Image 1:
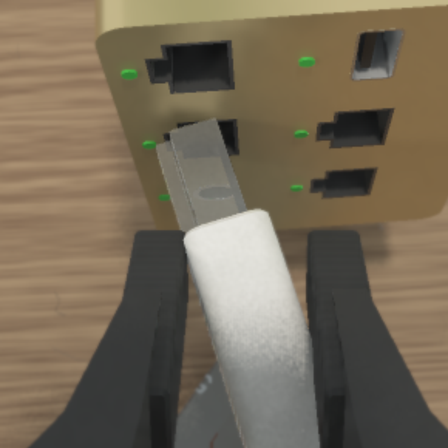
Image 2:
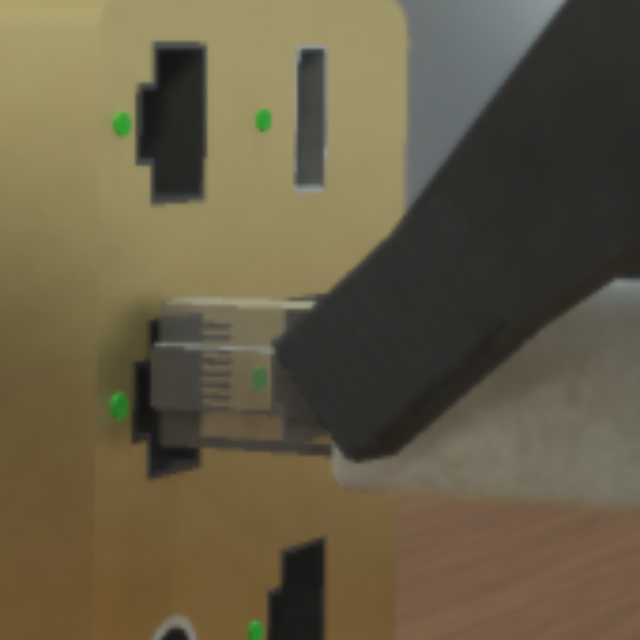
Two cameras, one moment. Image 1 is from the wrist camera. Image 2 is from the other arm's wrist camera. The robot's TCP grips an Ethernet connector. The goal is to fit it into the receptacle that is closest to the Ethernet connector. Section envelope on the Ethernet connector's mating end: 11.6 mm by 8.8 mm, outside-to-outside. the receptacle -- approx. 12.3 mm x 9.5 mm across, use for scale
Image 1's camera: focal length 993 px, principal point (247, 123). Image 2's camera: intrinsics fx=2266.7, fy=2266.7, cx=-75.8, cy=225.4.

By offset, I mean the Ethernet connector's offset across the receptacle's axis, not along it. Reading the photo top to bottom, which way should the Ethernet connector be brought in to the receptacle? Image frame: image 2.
Toward the bottom
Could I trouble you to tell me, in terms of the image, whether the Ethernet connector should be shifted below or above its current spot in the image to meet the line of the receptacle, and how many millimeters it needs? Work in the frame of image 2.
Below, 2 mm
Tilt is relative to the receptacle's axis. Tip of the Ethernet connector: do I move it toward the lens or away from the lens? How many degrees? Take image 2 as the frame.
Away from the lens, 14°
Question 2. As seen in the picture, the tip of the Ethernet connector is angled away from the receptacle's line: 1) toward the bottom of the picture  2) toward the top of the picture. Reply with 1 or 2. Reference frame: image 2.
1
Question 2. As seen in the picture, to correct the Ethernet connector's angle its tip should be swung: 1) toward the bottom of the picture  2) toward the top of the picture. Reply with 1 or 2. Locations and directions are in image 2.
2
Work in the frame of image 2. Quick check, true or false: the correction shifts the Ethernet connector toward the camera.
False
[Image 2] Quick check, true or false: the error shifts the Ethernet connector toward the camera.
True
